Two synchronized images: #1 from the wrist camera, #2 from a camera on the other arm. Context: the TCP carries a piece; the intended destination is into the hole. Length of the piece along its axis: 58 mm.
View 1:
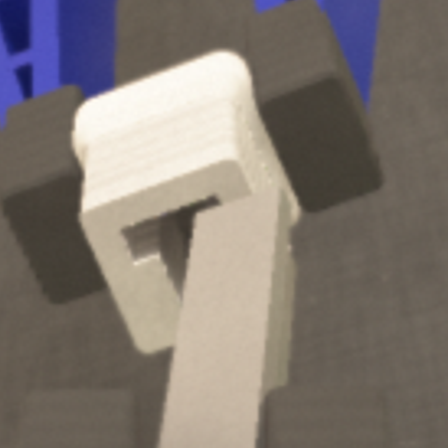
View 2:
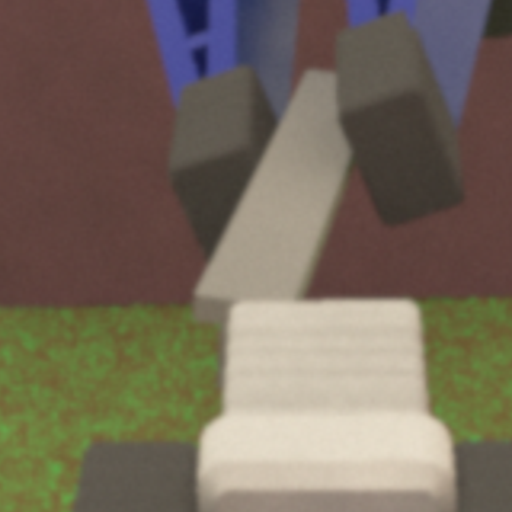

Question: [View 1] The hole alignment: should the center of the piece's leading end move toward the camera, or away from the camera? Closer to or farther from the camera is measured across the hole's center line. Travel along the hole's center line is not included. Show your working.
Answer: View 1: tip at (258, 235), hole at (187, 257)
View 2: tip at (239, 346), hole at (325, 381)
Let g be the gap along the axis, d the offset away from view 1's camera, and s the offset to the right in view 1
s ≈ 6.6 mm
In view 1 it looks -1.9 mm out along the axis: 0.46 g + 0.89 d - 0.03 s = -1.9
In view 2 it looks 3.0 mm out along the axis: 0.58 g - 0.77 d - 0.26 s = 3.0
Solving: g = 3.3 mm, d = -3.6 mm
Final answer: away
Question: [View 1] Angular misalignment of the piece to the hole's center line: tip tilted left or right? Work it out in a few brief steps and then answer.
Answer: Tip at (258, 235)
20 mm back along its center line: (241, 383)
If it were straight, that would be at (268, 347)
The difference has a component of 28.4 px left
At about 12.23 px/mm, that's 28.4 / 12.23 = 2.3 mm
Its back end leans asin(2.3 / 20) = 7° that way, so its tip points right
Final answer: right
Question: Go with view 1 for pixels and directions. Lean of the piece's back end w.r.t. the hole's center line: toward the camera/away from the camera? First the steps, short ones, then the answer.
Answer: If it were straight, the piece would be seen about 27° from end-on
It's seen about 37° from end-on
Its back end leans 37 - 27 = 10° away from the camera, so its tip points toward the camera
Final answer: away
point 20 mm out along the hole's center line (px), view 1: (189, 369)
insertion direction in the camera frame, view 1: [0.03, -0.25, 0.97]
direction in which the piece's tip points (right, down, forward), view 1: [0.13, -0.42, 0.90]
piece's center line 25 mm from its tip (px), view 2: (290, 227)
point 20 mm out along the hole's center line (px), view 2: (323, 254)
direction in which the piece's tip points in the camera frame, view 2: [-0.19, 0.21, -0.96]
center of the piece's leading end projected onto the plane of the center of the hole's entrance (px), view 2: (238, 369)
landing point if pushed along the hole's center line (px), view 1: (256, 218)
